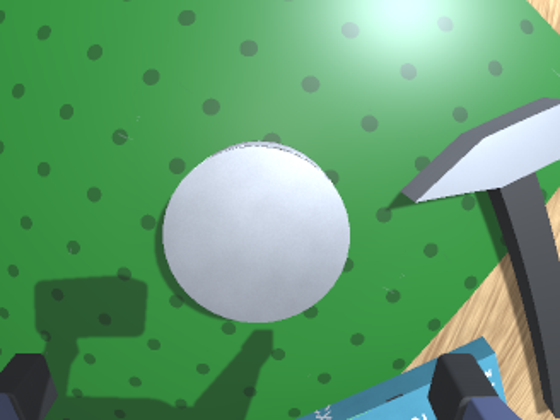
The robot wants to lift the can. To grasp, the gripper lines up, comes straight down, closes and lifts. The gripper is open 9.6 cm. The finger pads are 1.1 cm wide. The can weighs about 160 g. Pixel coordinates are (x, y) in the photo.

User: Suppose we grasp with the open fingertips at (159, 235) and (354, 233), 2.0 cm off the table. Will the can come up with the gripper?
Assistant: Yes
